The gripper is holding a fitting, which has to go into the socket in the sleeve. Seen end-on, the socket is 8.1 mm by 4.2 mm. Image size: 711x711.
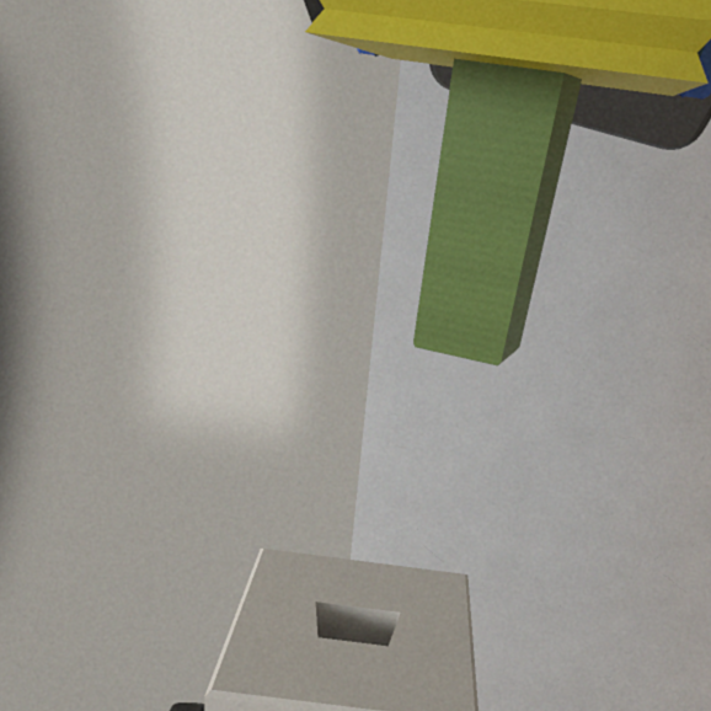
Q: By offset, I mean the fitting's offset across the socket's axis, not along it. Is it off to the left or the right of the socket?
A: right
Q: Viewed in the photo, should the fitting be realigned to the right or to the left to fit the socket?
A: Left
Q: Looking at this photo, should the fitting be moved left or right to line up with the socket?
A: It should be moved left.
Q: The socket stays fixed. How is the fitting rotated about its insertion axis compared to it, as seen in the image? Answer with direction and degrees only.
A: clockwise 14 degrees
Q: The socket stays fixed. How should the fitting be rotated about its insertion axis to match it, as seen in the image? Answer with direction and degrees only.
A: counterclockwise 14 degrees
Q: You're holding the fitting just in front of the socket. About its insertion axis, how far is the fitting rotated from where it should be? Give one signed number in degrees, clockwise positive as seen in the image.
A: +14°
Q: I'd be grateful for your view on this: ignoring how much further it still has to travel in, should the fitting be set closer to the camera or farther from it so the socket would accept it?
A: farther
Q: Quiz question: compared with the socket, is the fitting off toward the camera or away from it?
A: Toward it
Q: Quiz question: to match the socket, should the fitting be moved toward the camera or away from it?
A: Away from it
